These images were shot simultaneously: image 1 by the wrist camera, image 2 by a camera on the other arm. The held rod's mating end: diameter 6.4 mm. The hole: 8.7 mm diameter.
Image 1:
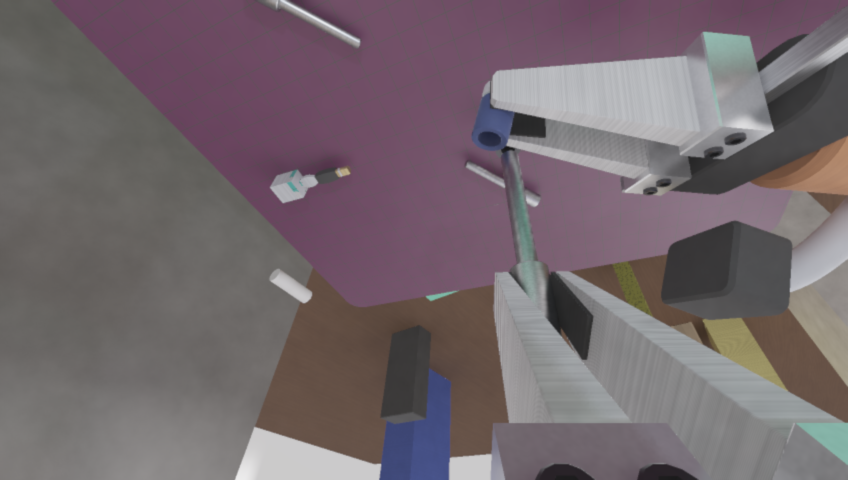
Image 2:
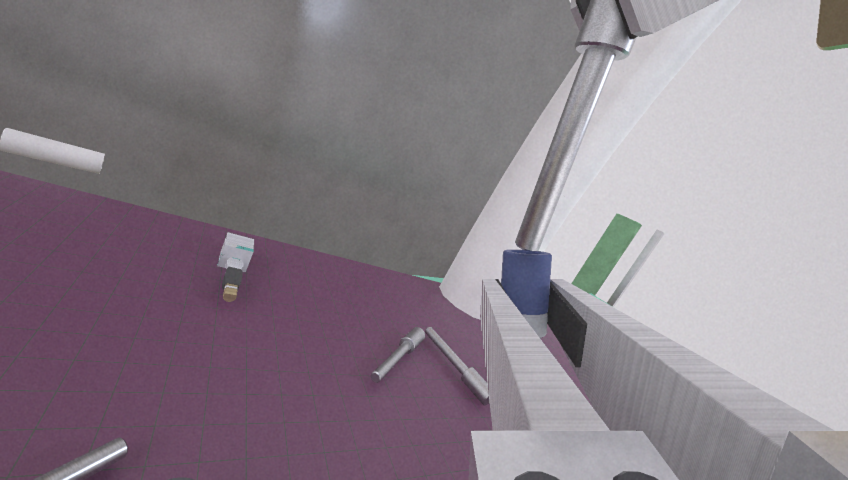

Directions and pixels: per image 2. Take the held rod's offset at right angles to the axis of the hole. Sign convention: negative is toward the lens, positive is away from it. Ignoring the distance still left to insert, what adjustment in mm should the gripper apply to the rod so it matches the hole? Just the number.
9.4
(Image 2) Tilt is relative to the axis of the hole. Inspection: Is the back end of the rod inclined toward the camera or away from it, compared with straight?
The back end is inclined 10° toward the camera.
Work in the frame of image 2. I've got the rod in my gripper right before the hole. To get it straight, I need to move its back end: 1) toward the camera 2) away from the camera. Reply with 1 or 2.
2
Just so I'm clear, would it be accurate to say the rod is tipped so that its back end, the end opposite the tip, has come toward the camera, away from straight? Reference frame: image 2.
Yes
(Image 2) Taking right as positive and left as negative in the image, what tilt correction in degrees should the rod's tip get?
16°
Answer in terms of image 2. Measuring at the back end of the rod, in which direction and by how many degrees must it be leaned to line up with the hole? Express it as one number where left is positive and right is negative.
+16°
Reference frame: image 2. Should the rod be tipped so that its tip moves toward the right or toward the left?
Its tip should move toward the right.
